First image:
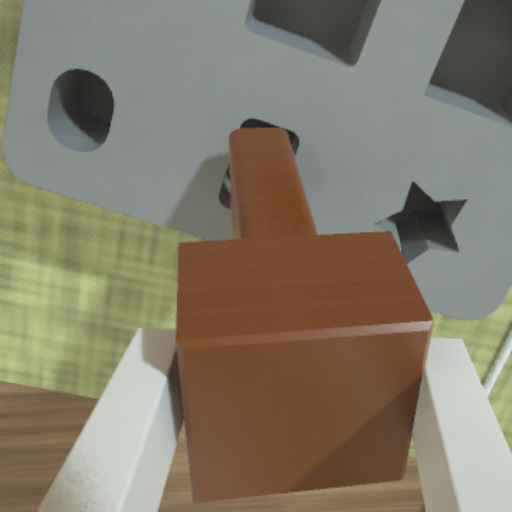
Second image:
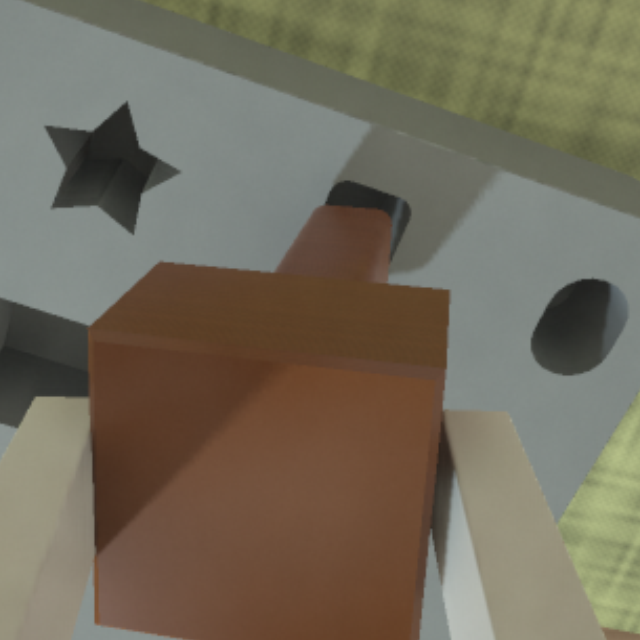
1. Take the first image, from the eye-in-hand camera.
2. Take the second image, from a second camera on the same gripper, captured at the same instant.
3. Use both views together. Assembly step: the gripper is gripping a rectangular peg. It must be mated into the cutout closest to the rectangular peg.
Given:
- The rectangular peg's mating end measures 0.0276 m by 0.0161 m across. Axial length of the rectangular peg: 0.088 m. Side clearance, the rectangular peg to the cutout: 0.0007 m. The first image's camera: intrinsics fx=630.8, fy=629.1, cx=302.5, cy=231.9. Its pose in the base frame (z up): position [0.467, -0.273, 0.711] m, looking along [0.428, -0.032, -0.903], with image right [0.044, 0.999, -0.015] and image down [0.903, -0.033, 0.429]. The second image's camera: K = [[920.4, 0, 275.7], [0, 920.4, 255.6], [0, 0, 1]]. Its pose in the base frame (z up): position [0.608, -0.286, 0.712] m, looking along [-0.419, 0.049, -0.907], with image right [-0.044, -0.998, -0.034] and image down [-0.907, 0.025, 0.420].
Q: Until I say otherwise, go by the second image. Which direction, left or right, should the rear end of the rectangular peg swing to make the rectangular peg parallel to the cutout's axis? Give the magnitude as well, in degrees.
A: 8 degrees right
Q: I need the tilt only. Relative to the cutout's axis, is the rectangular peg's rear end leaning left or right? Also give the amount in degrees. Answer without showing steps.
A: 8 degrees left
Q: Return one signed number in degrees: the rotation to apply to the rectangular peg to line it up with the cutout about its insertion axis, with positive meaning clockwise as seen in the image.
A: 18
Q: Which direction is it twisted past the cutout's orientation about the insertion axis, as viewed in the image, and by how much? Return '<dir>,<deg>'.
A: counterclockwise,18
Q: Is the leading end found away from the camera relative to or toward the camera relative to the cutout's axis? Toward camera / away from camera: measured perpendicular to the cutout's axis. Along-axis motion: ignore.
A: away
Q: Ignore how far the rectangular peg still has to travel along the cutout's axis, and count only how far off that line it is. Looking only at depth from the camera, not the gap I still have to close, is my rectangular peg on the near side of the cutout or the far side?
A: It's on the far side.
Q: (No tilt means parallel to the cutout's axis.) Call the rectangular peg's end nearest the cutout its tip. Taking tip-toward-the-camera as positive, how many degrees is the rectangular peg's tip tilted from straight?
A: -9 degrees
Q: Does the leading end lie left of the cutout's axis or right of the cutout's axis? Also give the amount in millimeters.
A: 0.8 mm left
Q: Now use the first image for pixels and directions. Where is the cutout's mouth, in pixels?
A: [258, 170]
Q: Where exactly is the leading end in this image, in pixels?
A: [258, 172]
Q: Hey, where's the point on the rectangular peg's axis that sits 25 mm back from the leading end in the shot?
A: [267, 219]
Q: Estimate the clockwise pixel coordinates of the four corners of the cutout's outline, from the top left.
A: [244, 114], [303, 134], [271, 222], [215, 204]
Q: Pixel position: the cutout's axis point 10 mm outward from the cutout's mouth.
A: [255, 182]
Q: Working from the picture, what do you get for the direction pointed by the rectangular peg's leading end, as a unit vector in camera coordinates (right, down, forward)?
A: [-0.14, -0.54, 0.83]
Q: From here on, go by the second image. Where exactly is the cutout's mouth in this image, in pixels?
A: [350, 251]
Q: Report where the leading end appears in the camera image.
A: [348, 272]
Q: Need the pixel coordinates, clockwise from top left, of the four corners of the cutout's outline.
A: [336, 175], [417, 203], [363, 321], [287, 296]
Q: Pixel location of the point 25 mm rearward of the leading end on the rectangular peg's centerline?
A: [331, 315]
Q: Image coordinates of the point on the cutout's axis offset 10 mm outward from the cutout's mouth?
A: [352, 272]
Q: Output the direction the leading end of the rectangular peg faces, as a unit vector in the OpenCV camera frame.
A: [0.19, -0.28, 0.94]
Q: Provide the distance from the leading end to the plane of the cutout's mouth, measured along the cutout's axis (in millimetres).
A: 6.3
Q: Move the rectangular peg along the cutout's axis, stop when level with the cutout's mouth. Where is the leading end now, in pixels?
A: [347, 259]
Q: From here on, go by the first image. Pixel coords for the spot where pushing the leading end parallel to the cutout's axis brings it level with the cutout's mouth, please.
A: [260, 164]
